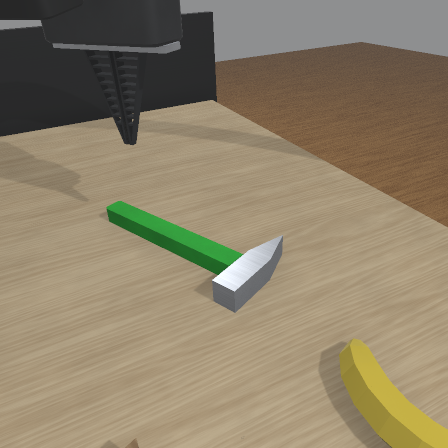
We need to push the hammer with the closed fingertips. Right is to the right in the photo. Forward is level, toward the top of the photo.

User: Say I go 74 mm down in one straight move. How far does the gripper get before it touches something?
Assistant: All the way
